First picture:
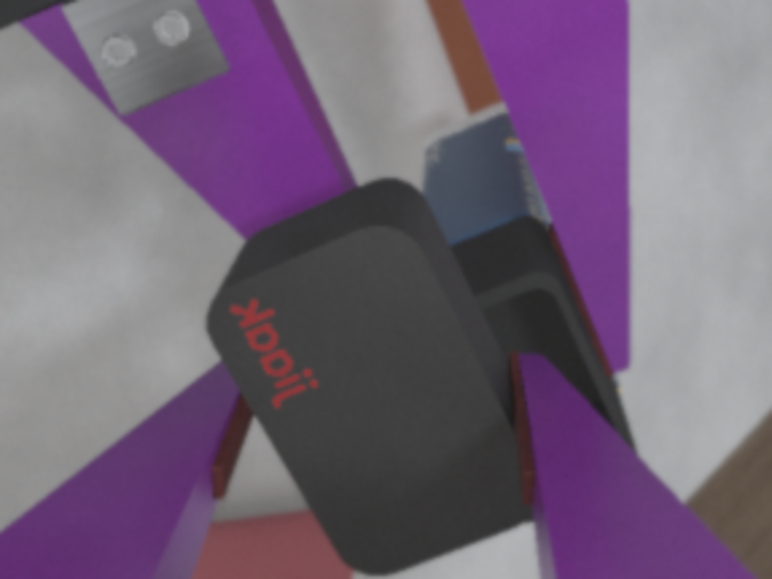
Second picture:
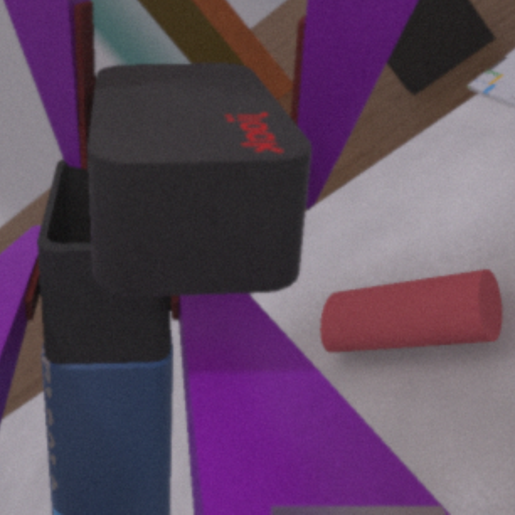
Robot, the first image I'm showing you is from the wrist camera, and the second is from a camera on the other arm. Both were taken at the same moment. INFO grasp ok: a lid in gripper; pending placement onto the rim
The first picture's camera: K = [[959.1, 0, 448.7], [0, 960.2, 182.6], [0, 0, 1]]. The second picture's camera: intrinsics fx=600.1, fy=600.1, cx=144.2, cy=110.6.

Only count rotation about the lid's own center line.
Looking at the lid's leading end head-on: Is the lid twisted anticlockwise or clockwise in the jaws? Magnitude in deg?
clockwise, 25.6 degrees

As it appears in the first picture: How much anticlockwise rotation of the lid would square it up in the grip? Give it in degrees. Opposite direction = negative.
-25.6

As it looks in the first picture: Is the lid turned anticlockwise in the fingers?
yes

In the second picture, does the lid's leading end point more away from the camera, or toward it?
away
